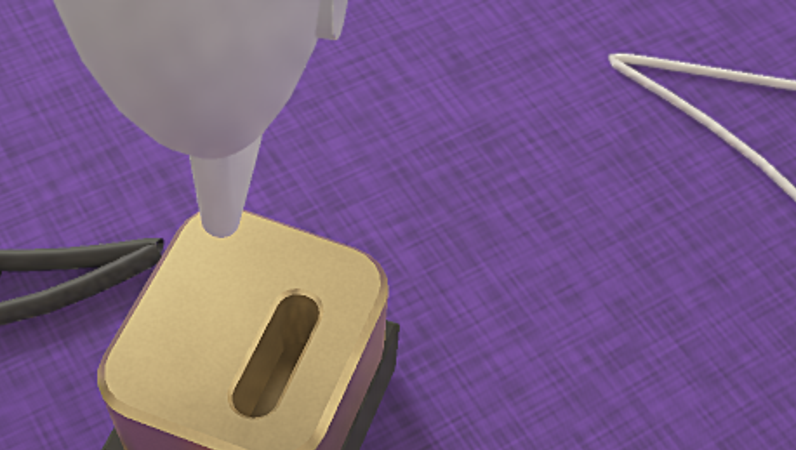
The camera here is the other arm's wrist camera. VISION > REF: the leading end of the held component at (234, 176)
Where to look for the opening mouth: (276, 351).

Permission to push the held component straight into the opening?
Not yet. Twist the held component 13° clockwise, as seen from its rear end. Move the held component 3.6 mm right and 9.1 mm to the near side. Then guide it straight in.
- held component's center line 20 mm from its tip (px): (221, 79)
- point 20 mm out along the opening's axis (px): (270, 289)
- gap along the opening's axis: 37.9 mm
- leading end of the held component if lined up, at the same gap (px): (263, 222)
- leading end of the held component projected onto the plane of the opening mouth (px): (252, 311)
